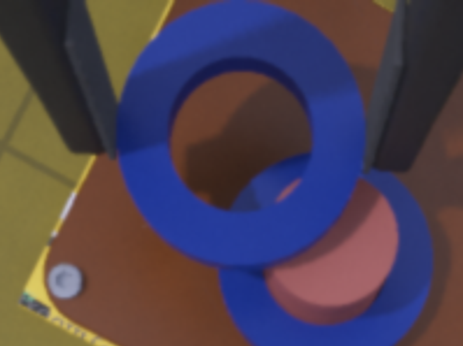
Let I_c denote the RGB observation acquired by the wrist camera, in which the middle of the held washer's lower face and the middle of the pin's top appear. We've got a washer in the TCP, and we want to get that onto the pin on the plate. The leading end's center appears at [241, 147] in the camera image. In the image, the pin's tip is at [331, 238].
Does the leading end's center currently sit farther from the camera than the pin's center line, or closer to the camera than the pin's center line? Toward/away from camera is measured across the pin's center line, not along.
Farther
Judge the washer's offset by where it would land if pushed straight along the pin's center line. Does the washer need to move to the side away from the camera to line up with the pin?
No
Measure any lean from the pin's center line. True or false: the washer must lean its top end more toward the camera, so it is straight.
False
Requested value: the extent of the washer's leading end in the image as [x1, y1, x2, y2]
[122, 18, 361, 271]
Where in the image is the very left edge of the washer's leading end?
[122, 136]
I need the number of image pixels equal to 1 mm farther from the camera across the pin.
6.7
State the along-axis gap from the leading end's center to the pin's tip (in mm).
1.8
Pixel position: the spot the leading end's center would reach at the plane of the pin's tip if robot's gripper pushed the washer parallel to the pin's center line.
[241, 152]
